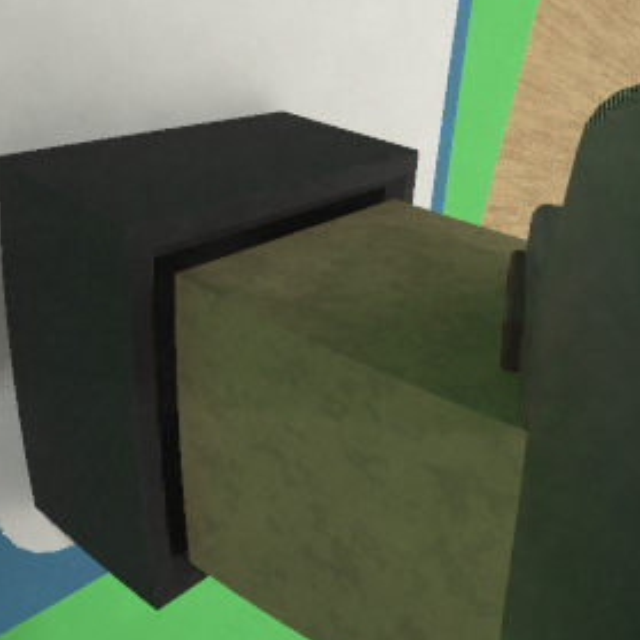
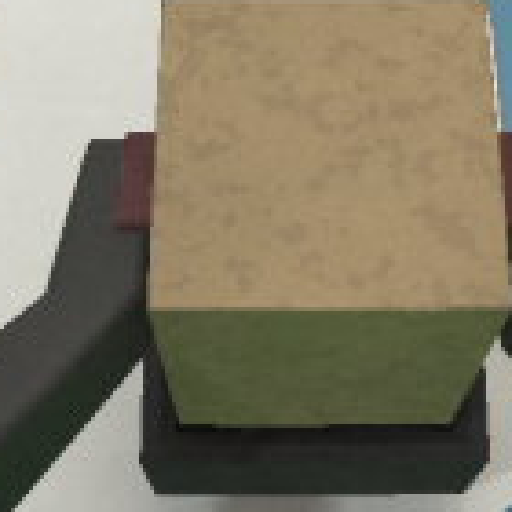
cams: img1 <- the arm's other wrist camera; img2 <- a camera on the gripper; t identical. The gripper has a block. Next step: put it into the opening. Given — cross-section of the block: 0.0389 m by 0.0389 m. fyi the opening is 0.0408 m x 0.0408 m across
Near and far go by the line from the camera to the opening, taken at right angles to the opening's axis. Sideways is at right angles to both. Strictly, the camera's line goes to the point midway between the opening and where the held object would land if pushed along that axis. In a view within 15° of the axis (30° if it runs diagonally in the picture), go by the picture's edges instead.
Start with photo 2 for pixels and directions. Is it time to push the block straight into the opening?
Yes. It's lined up and straight, so push it straight in.
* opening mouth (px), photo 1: (291, 372)
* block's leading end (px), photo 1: (291, 373)
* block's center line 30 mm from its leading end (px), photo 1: (504, 469)
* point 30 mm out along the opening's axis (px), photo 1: (502, 468)
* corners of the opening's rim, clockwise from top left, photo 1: (166, 264), (397, 189), (373, 436), (183, 567)
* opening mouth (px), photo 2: (313, 297)
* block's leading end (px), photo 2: (313, 299)
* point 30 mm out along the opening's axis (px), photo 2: (321, 220)
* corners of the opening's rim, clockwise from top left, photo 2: (181, 173), (442, 173), (456, 428), (173, 430)
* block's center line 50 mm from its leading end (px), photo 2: (327, 152)
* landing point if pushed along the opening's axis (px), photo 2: (313, 299)
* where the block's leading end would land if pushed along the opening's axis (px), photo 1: (290, 373)
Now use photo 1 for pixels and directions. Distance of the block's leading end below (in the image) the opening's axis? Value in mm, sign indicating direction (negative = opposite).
+0.1
